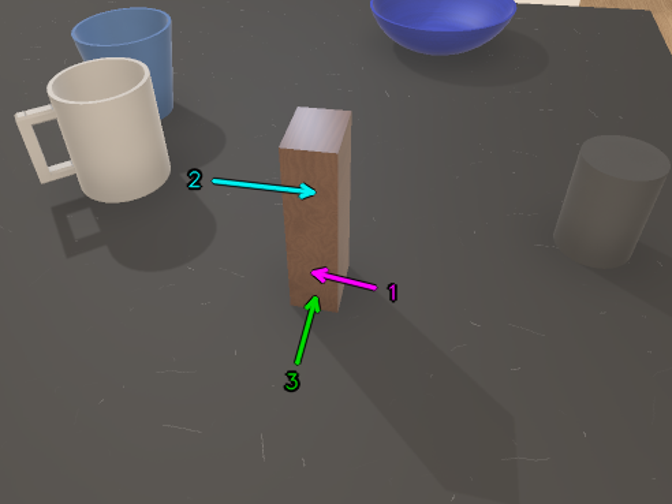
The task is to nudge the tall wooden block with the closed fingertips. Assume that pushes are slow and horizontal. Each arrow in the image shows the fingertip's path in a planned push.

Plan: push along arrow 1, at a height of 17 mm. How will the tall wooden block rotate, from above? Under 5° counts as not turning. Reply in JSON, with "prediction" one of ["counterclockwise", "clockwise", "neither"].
{"prediction": "clockwise"}
